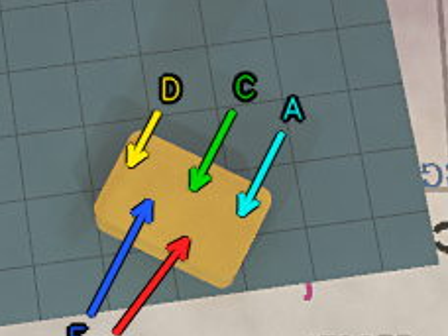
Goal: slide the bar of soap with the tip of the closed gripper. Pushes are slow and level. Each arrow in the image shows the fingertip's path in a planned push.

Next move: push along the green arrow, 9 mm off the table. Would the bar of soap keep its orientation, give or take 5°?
Yes
